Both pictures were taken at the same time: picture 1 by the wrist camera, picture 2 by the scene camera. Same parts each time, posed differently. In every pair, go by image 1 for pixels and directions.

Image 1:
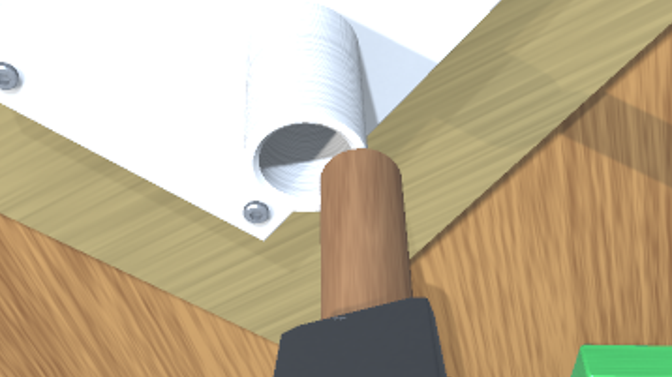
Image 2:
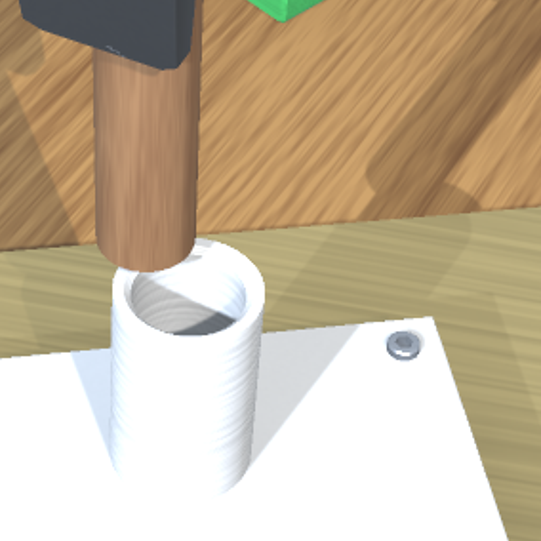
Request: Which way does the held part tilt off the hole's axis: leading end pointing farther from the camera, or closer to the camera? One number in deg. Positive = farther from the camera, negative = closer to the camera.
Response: 2.5
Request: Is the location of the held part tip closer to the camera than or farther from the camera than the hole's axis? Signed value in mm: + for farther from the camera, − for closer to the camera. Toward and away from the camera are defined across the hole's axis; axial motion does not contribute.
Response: 0.9
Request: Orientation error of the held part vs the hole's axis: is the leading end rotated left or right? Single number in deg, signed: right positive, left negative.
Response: 0.8

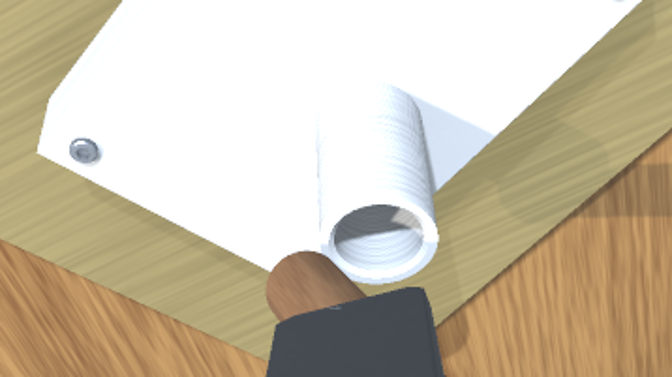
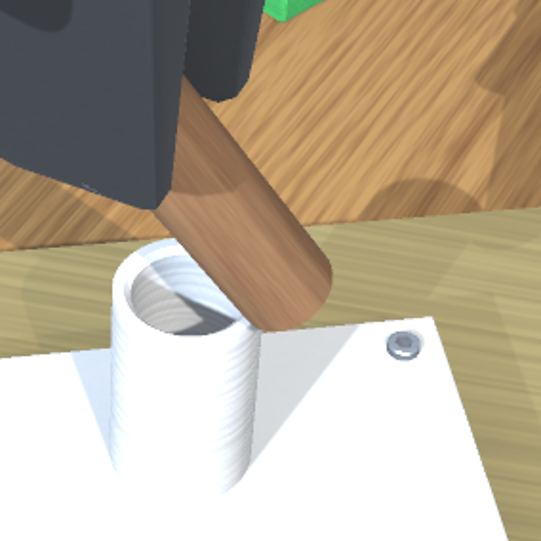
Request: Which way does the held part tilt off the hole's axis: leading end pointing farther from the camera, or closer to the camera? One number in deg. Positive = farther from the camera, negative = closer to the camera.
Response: 27.1
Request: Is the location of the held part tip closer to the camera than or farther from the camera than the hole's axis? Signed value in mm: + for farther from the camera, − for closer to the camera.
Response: 3.6
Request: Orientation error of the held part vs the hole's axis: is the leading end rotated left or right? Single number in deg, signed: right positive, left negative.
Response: -14.9

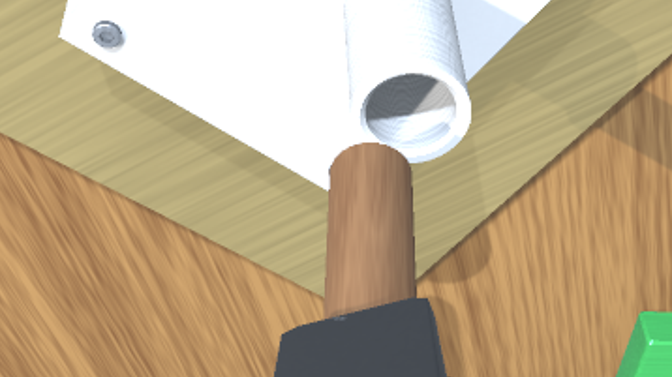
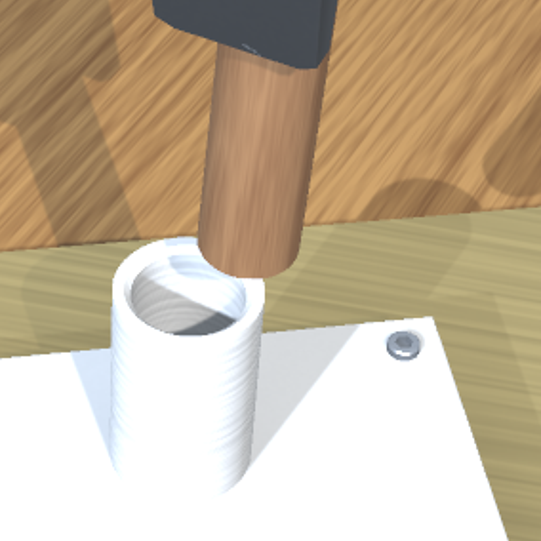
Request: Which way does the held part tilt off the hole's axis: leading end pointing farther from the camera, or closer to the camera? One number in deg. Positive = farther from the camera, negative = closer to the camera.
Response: 1.1
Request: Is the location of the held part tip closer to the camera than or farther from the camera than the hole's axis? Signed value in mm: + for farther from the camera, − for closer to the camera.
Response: 1.4
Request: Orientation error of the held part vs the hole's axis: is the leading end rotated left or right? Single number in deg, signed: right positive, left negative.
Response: 3.1

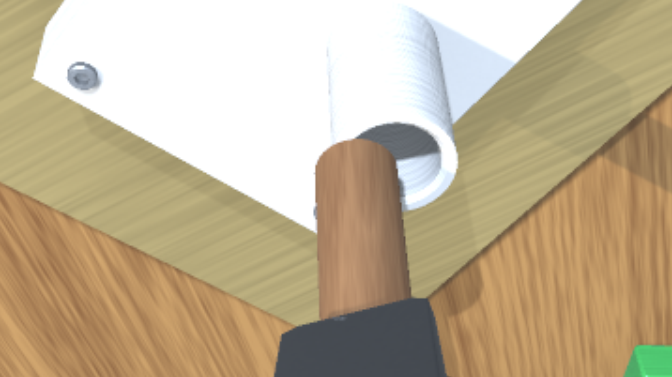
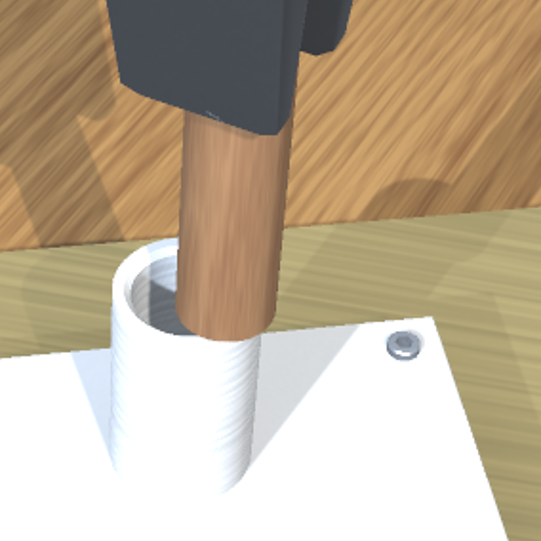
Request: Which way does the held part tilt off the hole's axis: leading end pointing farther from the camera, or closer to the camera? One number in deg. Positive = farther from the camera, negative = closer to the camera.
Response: 0.0
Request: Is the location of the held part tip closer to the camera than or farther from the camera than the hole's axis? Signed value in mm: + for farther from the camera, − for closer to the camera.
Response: -0.4
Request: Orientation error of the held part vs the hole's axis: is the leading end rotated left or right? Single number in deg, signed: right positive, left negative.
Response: 0.0
